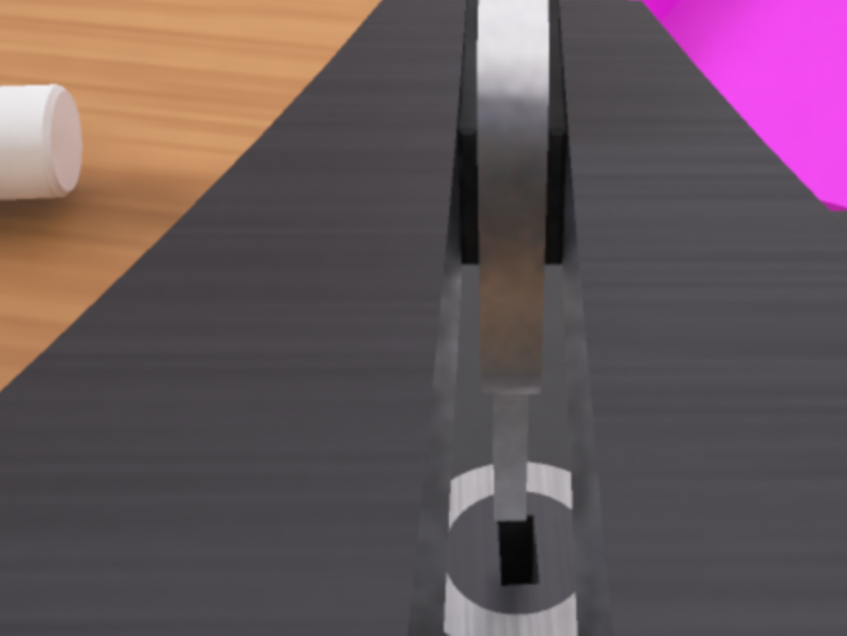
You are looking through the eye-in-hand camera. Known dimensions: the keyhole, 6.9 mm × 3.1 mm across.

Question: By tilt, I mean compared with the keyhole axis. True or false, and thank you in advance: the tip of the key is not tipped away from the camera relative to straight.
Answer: False
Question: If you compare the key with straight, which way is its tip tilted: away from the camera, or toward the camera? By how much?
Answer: Away from the camera, 2 degrees
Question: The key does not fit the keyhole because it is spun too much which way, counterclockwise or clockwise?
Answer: clockwise
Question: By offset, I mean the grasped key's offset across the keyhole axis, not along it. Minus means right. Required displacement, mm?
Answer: -0.7 mm
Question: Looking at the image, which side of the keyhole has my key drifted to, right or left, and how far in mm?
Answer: Left, 0.7 mm
